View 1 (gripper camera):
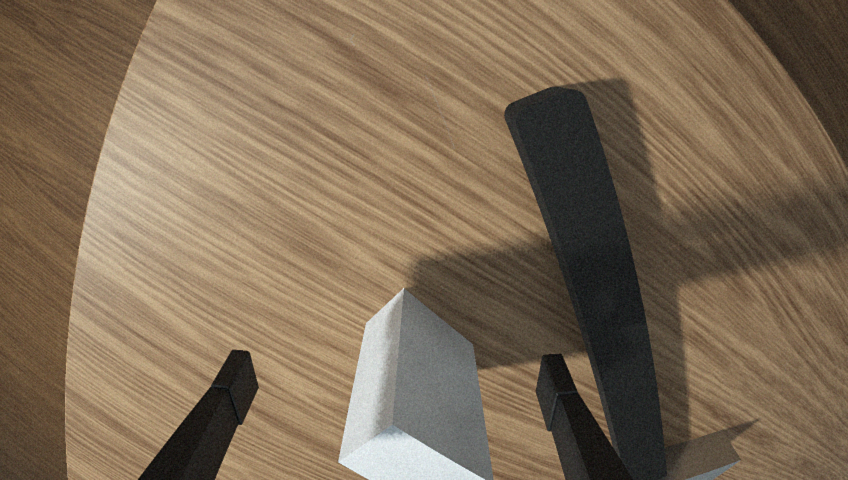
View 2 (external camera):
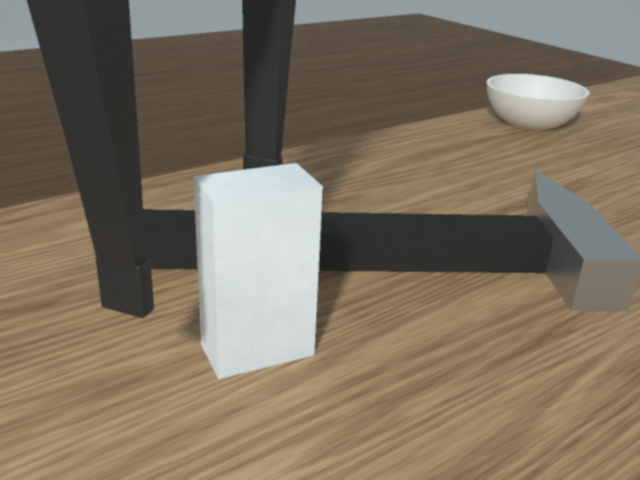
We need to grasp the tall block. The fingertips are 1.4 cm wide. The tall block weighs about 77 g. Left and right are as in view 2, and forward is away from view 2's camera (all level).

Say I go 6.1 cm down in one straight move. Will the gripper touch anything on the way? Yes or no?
Yes
